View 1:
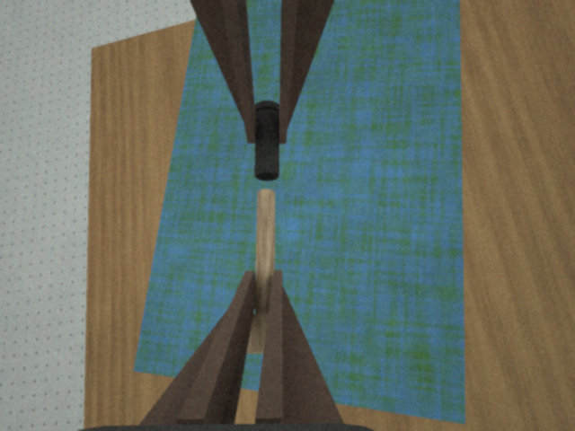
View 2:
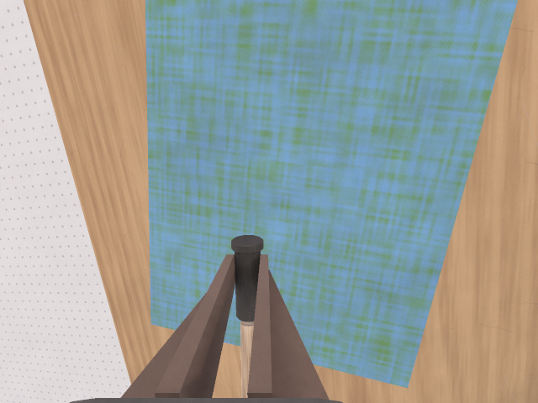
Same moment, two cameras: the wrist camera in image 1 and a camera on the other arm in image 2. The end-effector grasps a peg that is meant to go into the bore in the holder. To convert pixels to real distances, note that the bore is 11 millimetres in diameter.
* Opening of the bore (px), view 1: [266, 176]
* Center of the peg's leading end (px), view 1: [266, 193]
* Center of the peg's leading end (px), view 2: [248, 322]
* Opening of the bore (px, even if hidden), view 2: [248, 315]
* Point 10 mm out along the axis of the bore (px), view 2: [249, 331]
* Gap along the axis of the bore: 7.5 mm
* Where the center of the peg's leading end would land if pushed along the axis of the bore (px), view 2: [248, 310]
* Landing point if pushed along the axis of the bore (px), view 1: [266, 180]

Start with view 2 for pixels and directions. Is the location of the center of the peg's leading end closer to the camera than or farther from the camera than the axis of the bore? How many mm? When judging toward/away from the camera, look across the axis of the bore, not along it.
5.0 mm farther

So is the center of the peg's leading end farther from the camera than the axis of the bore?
Yes

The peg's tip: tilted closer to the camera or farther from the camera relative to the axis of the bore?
Farther

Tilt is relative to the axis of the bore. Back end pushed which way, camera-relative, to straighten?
Away from the camera.

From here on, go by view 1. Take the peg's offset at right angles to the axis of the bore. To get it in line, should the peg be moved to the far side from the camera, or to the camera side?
To the camera side, 5.0 mm.

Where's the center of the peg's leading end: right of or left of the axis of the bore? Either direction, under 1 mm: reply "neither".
neither
